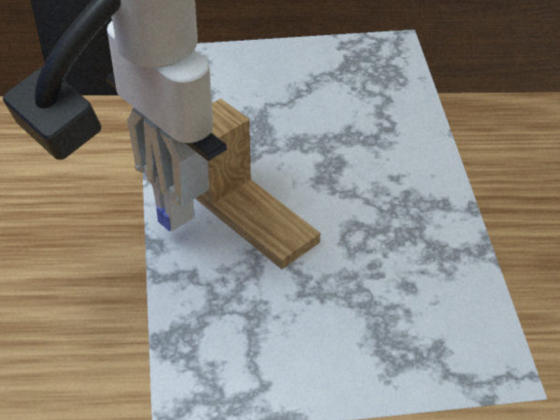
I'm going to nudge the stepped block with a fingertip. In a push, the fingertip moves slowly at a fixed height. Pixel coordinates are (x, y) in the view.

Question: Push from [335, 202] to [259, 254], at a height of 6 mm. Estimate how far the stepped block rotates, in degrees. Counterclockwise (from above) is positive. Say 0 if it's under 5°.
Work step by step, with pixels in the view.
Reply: In the view, it goes mostly left.
The center of mass is at [229, 174]. Projected to the push's height, it's at [230, 194].
The push's line passes below the center of mass.
Pushing left, below the center of mass, turns it clockwise.
Answer: -42
